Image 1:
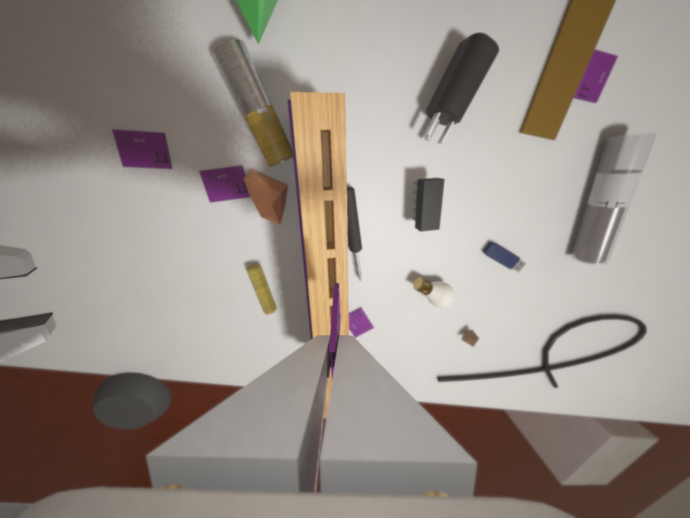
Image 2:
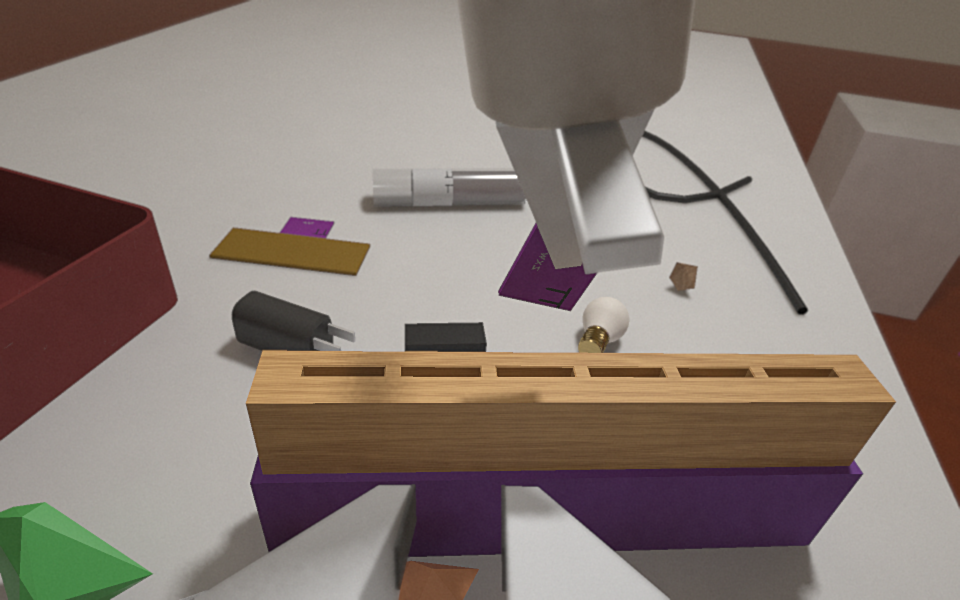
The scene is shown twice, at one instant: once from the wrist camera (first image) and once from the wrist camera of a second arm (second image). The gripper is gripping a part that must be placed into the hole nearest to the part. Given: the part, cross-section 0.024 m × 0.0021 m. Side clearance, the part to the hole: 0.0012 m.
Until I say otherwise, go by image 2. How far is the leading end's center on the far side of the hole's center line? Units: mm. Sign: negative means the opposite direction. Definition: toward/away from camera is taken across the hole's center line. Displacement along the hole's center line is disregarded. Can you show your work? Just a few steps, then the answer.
Image 2: leading end at x=534, y=301, hole at x=535, y=371
Image 1: leading end at x=337, y=301, hole at x=332, y=279
Let g be the gap along the axis, d the offset away from image 2's camera, and s the offset to the right in image 2
s ≈ -4.1 mm
In image 2 it looks 20.7 mm out along the axis: 0.73 g + 0.69 d + 0.01 s = 20.7
In image 1 it looks 0.5 mm across the axis (right is positive): 0.93 d - 0.38 s = 0.5
Solving: g = 29.5 mm, d = -1.1 mm
So: -1.1
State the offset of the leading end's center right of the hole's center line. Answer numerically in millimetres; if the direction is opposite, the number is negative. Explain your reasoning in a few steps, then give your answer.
Leading end at x=534, y=301, hole at x=535, y=371
Gap along the axis ≈ 29.6 mm
Pushed straight in, it lands at x=523, y=371
Its miss has a component of 12.4 px left
Scale that way ≈ 3.0 px/mm
Offset = 12.4 / 3.0 = 4.1 mm
So: -4.1
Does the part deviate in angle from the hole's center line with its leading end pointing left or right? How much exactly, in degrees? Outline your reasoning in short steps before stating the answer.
Leading end at x=534, y=301
10 mm back along its center line: x=548, y=279
If it were straight, that would be at x=539, y=274
The difference has a component of 10.1 px right
At about 3.42 px/mm, that's 10.1 / 3.42 = 3.0 mm
Its tail end leans asin(3.0 / 10) = 17° that way, so its leading end points left
So: 17 degrees left
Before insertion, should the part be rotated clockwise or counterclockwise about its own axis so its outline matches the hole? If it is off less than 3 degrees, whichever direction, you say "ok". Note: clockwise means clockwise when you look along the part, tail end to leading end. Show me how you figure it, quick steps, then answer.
Across its leading end, its midline runs from x=498, y=293 to x=569, y=309
Matched to the hole, that would run from x=498, y=293 to x=570, y=309
So it's rolled about 1° counterclockwise
So: ok
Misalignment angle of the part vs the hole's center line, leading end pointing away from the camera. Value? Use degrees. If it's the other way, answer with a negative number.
5
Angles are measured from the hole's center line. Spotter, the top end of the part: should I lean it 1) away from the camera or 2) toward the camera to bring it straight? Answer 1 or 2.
1
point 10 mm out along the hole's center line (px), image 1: x=333, y=287
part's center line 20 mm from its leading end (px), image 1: x=335, y=339
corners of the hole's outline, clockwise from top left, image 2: x=496, y=366, x=572, y=366, x=575, y=376, x=497, y=375
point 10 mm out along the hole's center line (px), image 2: x=539, y=349
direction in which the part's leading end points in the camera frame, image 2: [-0.35, 0.65, 0.68]
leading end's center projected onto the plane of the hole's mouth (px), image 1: x=331, y=272
